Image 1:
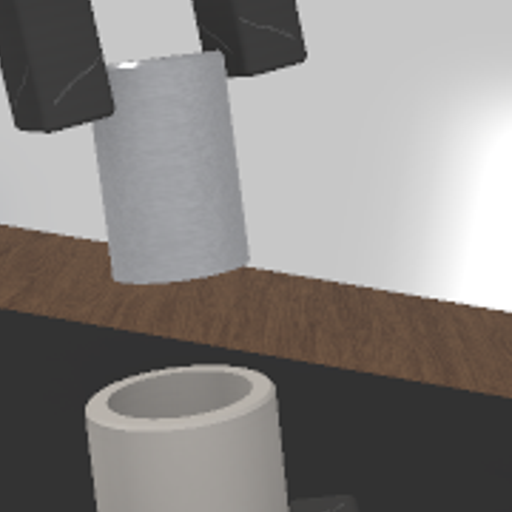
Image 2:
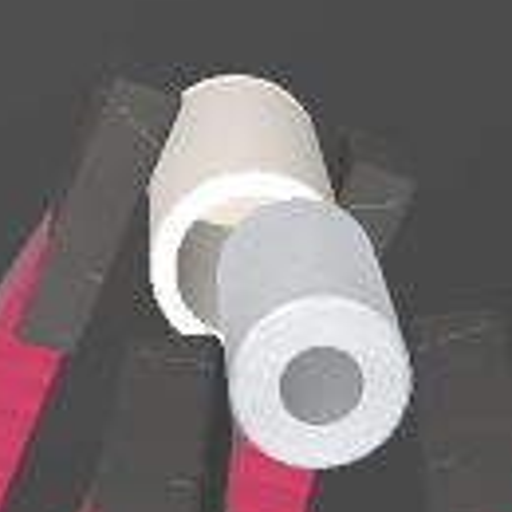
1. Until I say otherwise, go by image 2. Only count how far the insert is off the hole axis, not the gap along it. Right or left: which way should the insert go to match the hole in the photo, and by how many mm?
Left, 4.0 mm
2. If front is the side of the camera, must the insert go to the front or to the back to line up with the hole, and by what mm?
To the back, 3.9 mm.
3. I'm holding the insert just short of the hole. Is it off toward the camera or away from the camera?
It's off toward the camera.
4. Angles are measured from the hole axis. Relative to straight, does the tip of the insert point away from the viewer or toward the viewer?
away
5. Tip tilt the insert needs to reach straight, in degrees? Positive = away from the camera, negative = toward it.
-2°
